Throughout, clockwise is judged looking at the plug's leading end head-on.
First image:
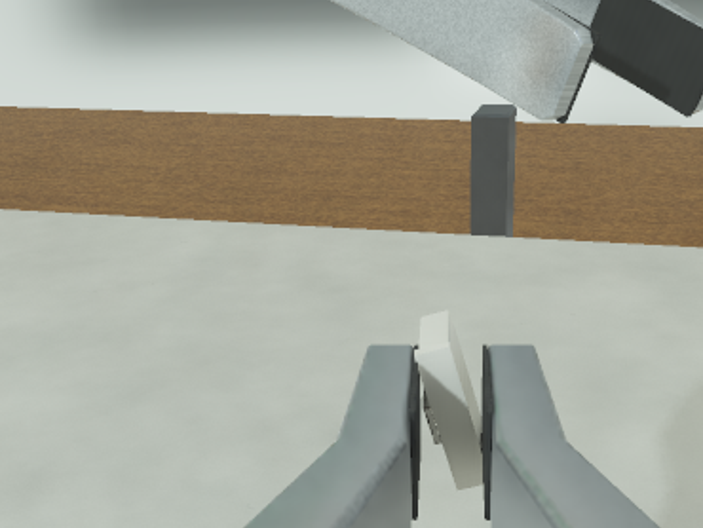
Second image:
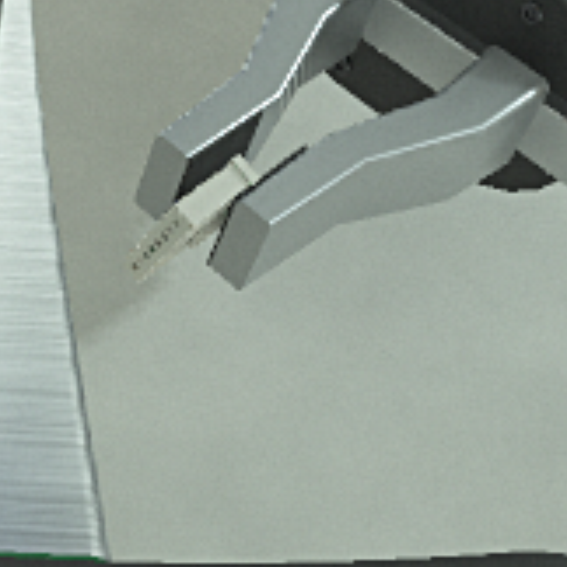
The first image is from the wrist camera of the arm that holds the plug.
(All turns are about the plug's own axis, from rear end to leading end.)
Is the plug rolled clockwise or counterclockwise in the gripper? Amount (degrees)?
Clockwise, 15.2 degrees
